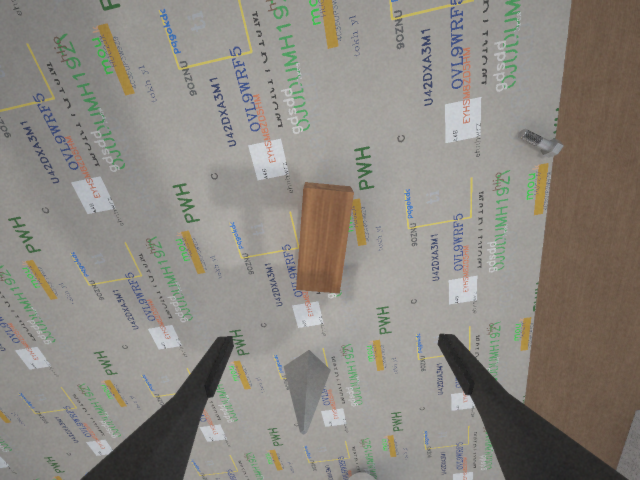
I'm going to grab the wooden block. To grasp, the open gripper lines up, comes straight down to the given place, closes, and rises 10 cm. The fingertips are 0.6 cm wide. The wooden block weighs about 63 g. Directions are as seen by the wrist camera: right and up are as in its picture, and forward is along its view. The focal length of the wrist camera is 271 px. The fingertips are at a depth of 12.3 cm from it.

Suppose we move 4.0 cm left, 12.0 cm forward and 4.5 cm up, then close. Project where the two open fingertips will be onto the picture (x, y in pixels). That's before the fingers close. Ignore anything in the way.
[231, 241] and [335, 239]

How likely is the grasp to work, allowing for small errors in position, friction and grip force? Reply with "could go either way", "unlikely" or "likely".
unlikely

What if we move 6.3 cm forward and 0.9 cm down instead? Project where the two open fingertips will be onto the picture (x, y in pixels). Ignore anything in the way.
[262, 319] and [398, 318]

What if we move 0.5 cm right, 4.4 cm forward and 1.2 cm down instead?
[264, 334] and [415, 332]

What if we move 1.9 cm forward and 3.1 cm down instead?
[244, 386] and [422, 384]

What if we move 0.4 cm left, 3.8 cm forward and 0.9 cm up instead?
[247, 301] and [404, 299]
